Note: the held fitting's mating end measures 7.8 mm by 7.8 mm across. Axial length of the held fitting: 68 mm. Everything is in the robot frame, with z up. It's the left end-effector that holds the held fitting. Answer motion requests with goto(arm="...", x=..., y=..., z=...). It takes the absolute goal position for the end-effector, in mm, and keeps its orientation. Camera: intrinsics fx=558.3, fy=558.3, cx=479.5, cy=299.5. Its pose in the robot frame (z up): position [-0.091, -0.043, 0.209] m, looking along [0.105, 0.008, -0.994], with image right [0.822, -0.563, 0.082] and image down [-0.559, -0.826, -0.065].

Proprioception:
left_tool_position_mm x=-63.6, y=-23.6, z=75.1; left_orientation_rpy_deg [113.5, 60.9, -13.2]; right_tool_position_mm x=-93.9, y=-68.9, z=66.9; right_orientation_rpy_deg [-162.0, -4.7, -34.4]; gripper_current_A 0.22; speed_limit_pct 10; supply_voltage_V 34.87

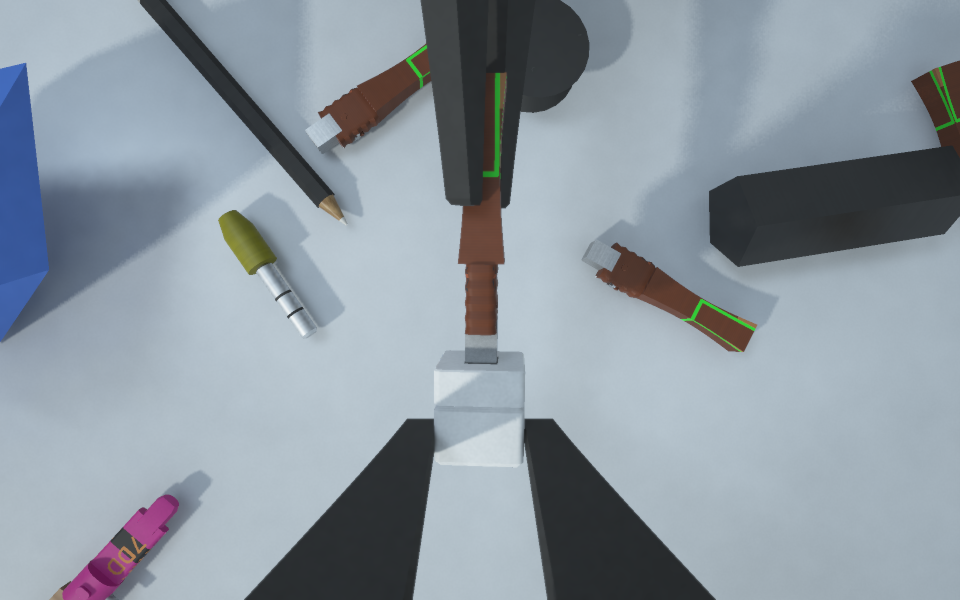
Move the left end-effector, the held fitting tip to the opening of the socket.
goto(arm="left", x=-63.7, y=-23.7, z=75.1)
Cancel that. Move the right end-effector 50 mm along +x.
goto(arm="right", x=-43.9, y=-68.9, z=66.9)
